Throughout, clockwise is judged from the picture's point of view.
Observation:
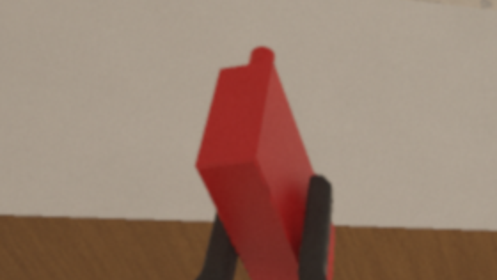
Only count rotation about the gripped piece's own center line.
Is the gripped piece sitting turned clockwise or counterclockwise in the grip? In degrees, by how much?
11° counterclockwise
